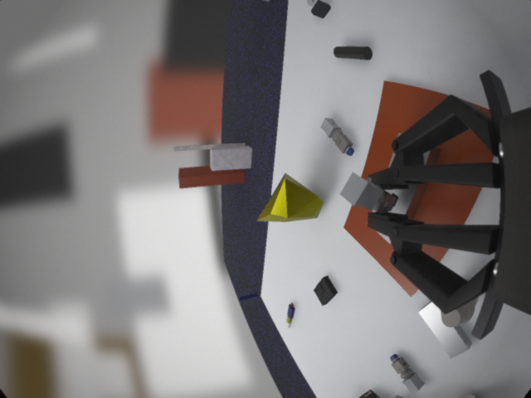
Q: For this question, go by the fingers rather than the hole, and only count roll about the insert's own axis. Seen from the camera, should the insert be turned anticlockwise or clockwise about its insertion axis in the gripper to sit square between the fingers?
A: Anticlockwise
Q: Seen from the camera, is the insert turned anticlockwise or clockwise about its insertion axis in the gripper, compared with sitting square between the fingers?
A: Clockwise
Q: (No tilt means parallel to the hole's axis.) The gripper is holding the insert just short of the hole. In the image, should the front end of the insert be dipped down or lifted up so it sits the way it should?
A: up
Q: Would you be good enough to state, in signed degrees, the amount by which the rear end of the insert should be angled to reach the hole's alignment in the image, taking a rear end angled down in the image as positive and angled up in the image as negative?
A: +15°
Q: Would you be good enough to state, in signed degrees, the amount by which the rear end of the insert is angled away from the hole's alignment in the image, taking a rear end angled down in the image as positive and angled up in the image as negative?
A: -15°
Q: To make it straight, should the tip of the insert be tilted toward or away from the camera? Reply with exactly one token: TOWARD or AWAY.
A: TOWARD
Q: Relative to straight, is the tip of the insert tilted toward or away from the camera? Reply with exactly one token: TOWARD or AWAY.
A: AWAY
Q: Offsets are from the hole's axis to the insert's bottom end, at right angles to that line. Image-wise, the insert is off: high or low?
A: Low
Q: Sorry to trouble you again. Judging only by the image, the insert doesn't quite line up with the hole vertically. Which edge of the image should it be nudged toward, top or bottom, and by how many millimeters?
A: Top, 4.1 mm
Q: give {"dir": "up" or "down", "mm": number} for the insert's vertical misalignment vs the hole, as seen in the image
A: {"dir": "down", "mm": 4.1}
